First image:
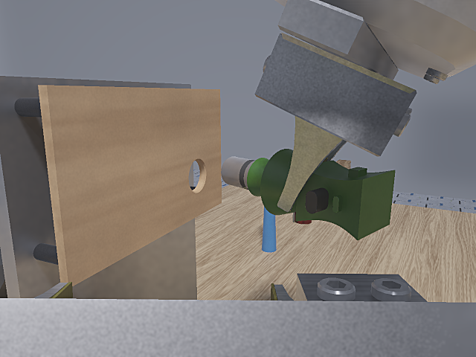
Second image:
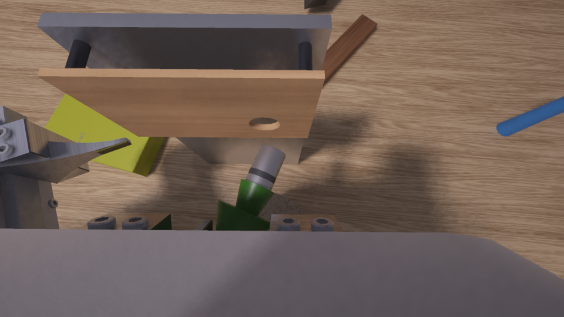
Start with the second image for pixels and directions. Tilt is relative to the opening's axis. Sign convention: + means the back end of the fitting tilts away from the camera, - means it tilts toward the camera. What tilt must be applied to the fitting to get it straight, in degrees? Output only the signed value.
-2

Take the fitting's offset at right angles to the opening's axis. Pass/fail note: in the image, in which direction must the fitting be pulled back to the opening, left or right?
Left

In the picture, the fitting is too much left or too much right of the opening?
Too much right

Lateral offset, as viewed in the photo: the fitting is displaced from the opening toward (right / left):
Right

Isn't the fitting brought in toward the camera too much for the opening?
Yes

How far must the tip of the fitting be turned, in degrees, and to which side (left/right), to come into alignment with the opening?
22 degrees, left

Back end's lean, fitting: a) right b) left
b
